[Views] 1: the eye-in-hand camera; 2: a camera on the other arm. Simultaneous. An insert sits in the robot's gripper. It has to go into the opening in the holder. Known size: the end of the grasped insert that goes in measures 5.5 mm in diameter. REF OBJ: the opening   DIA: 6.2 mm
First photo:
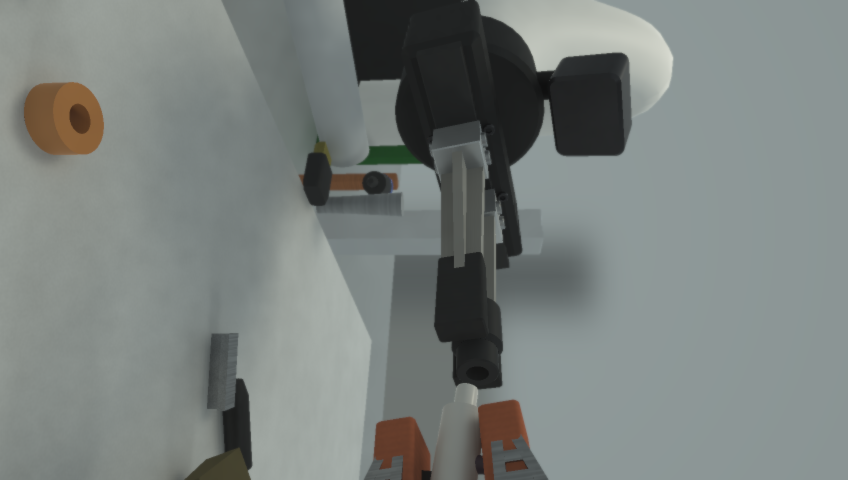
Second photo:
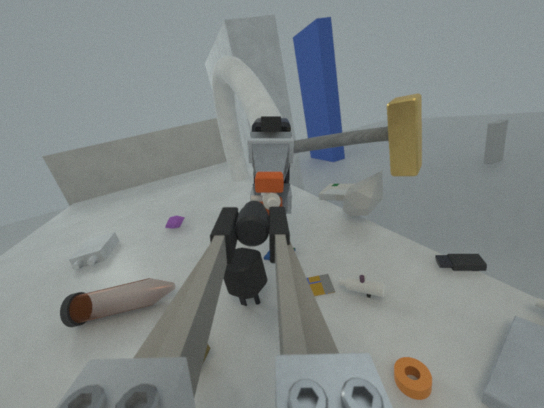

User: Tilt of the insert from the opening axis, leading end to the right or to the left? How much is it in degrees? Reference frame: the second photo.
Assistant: 4° right
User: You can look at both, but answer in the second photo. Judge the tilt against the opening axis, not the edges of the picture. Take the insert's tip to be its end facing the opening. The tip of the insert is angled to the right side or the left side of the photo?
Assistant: It is angled to the right side.
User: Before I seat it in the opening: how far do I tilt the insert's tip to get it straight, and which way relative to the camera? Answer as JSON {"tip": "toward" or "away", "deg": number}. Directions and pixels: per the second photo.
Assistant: {"tip": "away", "deg": 9}
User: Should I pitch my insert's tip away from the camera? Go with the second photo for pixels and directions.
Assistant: Yes.
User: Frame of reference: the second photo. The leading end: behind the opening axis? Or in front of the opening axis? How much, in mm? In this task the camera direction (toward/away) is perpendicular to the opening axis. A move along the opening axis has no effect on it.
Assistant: 0.4 mm behind
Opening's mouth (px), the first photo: (477, 373)
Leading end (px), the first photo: (467, 388)
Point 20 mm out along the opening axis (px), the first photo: (478, 440)
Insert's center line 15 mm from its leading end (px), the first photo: (458, 447)
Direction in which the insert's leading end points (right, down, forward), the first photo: [0.19, -0.69, 0.70]
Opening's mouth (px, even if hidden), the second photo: (254, 211)
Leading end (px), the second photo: (272, 204)
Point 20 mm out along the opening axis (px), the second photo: (255, 198)
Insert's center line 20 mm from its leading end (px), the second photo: (269, 197)
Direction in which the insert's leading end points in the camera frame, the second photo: [0.09, 0.21, -0.97]
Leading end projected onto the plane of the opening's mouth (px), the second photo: (273, 212)
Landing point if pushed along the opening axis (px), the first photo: (467, 351)
